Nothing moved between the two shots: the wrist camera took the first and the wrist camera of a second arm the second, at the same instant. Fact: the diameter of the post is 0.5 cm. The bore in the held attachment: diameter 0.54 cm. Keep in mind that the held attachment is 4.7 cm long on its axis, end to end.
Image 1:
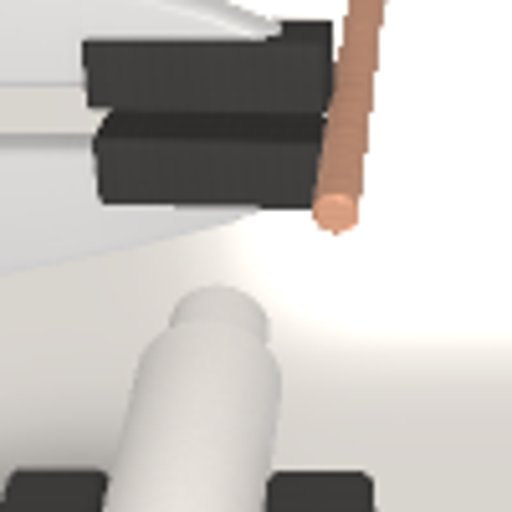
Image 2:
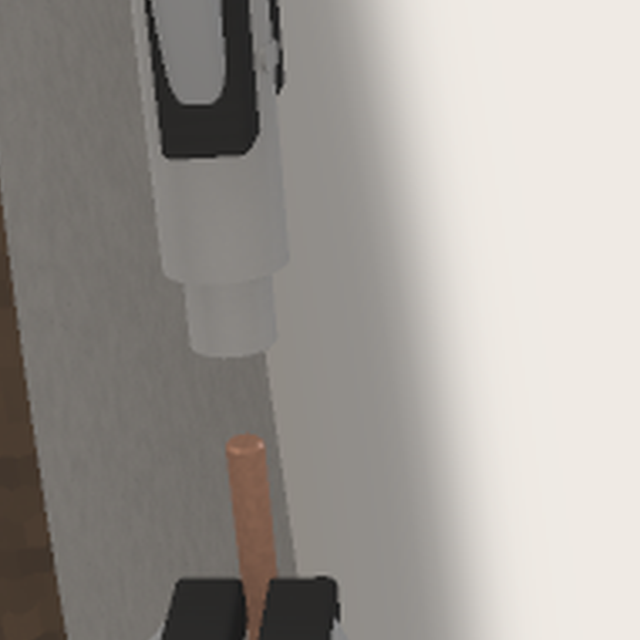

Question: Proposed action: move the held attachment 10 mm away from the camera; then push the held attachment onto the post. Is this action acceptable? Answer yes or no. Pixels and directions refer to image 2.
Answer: Yes. It's already straight, so go ahead.
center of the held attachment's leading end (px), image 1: [220, 325]
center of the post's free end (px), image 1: [335, 216]
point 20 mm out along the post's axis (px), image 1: [320, 321]
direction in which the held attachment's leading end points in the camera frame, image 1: [0.09, -0.67, 0.74]
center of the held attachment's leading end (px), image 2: [234, 342]
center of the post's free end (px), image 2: [244, 440]
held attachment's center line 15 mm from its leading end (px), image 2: [221, 215]
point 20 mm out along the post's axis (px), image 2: [229, 293]
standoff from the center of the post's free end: 18 mm
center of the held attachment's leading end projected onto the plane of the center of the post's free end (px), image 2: [248, 480]
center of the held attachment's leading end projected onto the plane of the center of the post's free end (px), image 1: [240, 231]
